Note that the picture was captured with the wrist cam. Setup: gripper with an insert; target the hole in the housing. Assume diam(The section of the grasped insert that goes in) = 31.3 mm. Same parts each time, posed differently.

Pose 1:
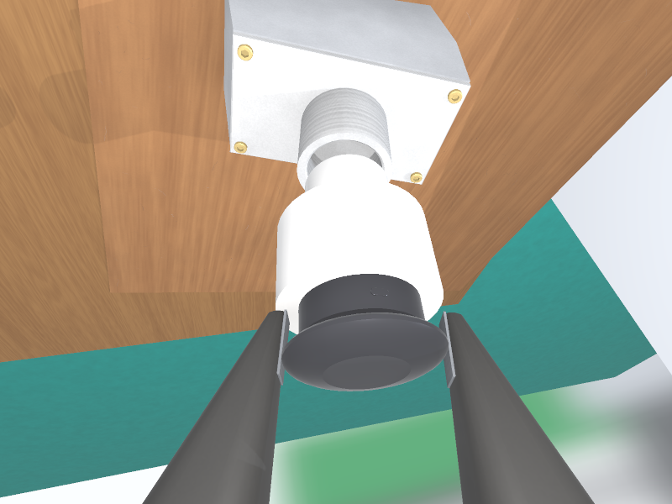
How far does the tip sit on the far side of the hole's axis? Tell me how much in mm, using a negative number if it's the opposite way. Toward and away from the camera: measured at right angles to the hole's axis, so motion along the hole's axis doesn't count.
-16
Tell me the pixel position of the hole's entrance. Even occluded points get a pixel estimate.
(344, 172)
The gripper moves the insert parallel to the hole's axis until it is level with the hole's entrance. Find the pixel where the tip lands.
(345, 143)

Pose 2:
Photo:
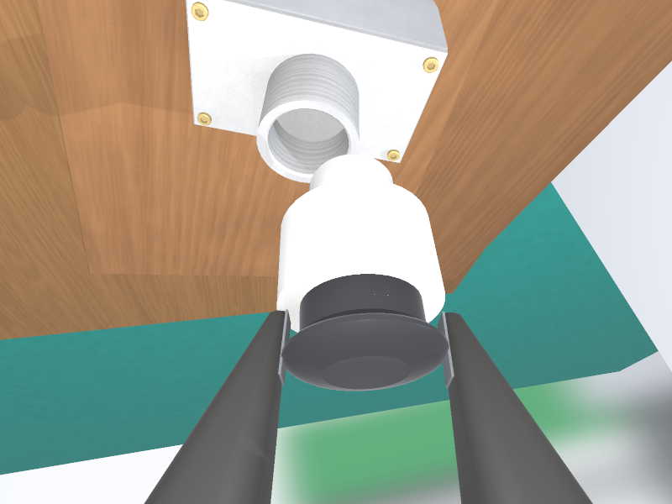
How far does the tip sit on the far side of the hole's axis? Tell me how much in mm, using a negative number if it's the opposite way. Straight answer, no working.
-2
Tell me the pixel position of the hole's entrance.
(308, 145)
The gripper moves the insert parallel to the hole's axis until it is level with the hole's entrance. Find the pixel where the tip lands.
(351, 145)

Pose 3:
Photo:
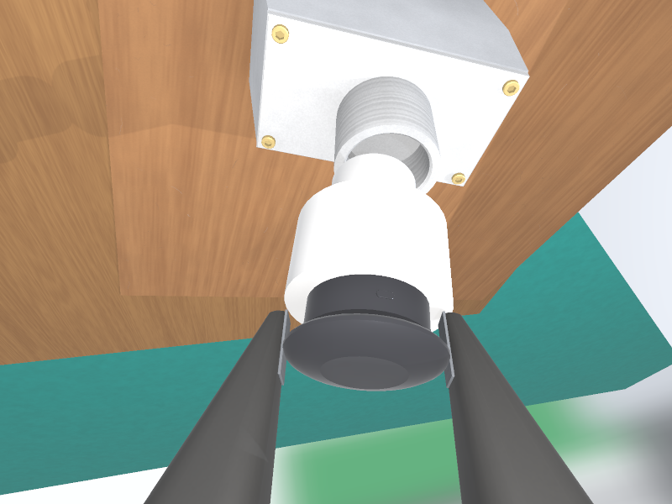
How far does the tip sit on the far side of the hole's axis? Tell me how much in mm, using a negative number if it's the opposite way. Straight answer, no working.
-3
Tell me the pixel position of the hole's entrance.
(387, 170)
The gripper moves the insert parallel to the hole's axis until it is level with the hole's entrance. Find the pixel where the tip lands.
(372, 166)

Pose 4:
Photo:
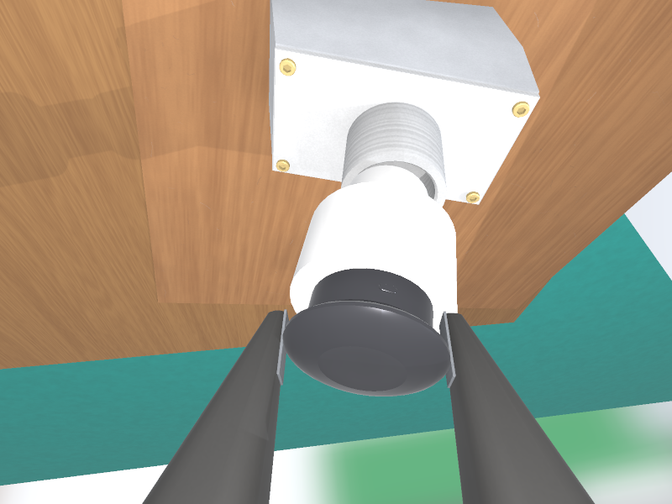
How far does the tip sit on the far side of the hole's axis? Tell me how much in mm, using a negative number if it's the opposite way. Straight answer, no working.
-4
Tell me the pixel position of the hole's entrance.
(392, 195)
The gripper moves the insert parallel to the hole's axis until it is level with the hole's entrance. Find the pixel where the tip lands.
(387, 188)

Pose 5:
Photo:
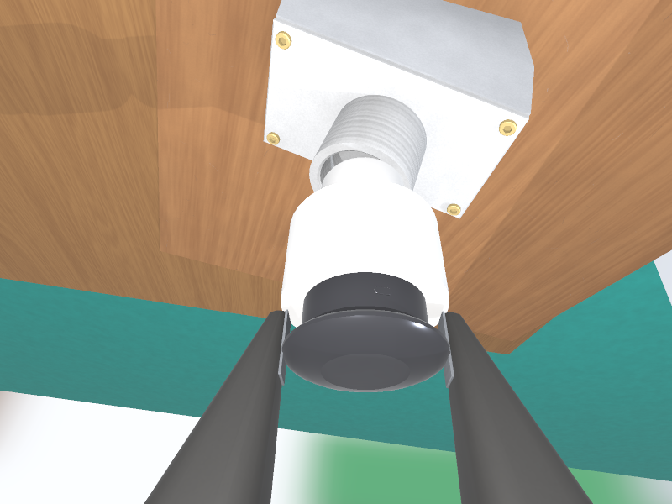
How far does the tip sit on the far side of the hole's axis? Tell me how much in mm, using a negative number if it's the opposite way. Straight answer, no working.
-6
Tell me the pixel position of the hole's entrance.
(358, 187)
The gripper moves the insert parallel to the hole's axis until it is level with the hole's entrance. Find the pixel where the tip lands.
(366, 178)
